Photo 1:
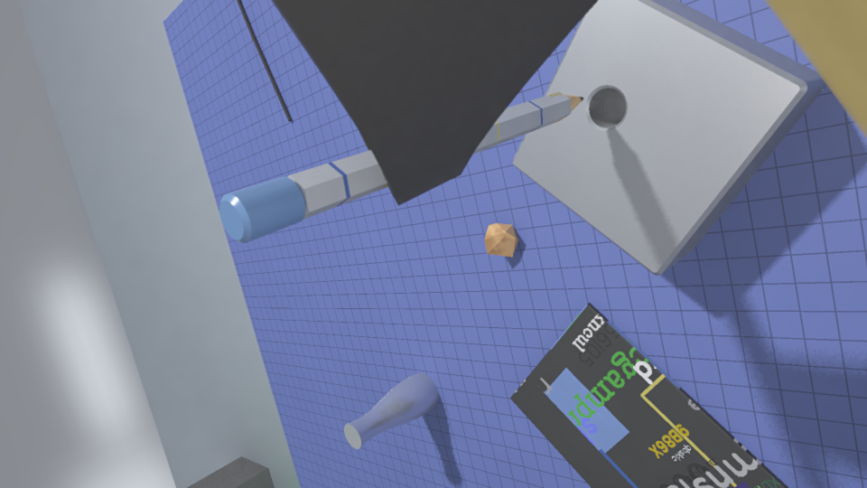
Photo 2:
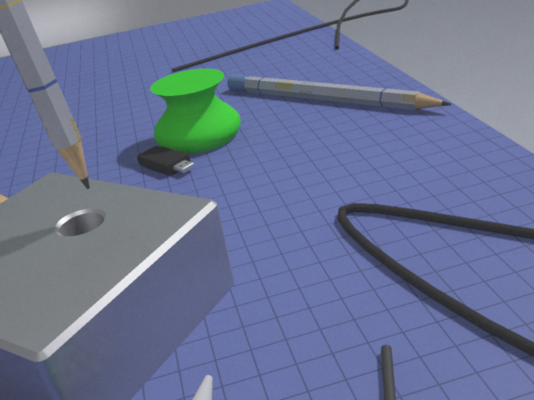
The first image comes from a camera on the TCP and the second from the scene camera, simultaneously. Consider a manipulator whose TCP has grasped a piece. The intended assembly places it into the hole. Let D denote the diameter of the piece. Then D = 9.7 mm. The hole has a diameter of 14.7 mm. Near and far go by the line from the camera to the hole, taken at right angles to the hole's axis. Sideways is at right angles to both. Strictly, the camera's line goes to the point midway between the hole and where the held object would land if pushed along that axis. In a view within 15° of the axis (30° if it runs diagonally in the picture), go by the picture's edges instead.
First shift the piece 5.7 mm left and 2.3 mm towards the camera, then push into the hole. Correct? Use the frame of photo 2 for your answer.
Not yet. Tilt the piece's tail end 5° right, pivoting on its leading end. Then make that move, and push it straight in.
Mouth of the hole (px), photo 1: (605, 108)
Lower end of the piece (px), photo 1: (582, 98)
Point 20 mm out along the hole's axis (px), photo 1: (579, 113)
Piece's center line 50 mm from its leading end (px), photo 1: (506, 124)
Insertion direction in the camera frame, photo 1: [0.68, -0.26, 0.69]
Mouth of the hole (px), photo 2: (80, 221)
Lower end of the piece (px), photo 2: (88, 188)
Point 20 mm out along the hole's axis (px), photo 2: (61, 167)
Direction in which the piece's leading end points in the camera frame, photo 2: [0.23, 0.82, 0.52]
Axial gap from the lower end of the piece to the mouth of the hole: 9.6 mm
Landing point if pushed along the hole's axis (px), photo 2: (96, 213)
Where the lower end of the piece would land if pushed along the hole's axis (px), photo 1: (595, 96)
